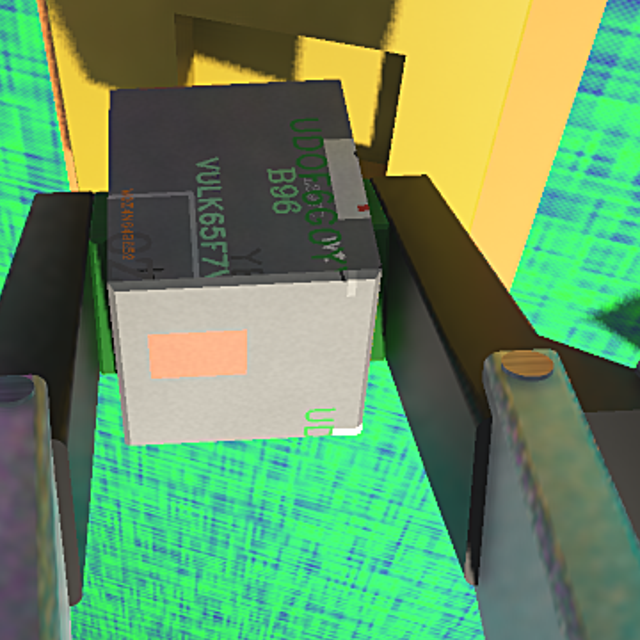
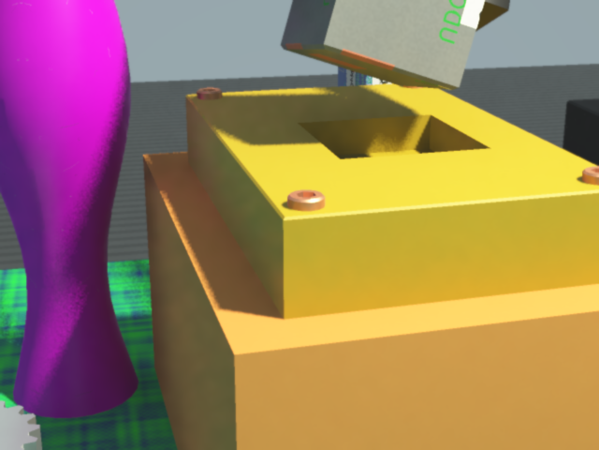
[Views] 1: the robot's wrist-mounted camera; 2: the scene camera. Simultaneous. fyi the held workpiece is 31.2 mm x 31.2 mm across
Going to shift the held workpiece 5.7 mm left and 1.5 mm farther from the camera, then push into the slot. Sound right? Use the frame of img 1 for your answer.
Not yet. That move goes the wrong way. Swing the held workpiece's back end 17 degrees left and 13 degrees farther from the camera, pivoting on its leading end. Shift the held workpiece 5.7 mm right and 1.5 mm farther from the camera. Then push it straight in.
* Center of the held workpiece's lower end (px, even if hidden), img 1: [225, 167]
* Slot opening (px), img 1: [283, 114]
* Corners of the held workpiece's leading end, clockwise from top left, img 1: [115, 90], [333, 80], [321, 236], [129, 245]
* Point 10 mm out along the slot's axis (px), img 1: [267, 163]
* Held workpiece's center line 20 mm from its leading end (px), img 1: [234, 267]
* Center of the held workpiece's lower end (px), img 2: [364, 68]
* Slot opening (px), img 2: [389, 135]
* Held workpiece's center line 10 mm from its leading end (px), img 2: [377, 24]
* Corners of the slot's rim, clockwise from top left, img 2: [297, 123], [430, 114], [491, 148], [340, 159]
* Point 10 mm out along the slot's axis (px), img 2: [390, 90]
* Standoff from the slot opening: 14.6 mm
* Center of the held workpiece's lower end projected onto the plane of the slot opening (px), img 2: [363, 133]
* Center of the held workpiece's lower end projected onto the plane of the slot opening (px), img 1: [250, 96]

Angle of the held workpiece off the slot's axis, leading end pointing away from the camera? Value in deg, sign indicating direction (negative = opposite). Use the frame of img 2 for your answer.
-15
